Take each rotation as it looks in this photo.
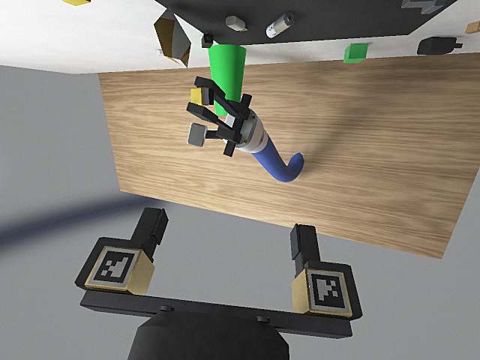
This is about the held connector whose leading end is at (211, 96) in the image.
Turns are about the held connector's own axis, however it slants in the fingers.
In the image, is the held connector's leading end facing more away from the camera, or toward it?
Toward
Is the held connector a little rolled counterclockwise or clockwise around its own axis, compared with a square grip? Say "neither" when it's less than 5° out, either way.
Counterclockwise
